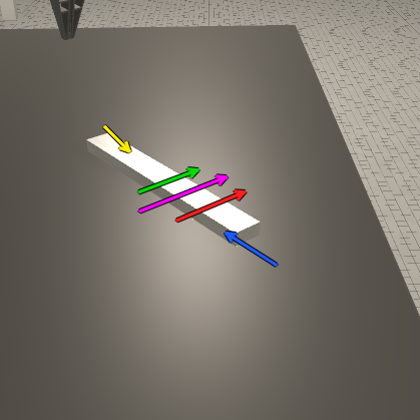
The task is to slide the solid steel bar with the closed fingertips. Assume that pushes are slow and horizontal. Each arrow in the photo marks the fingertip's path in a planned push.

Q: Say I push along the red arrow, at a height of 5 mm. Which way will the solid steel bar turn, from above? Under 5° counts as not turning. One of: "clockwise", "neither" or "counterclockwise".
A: counterclockwise
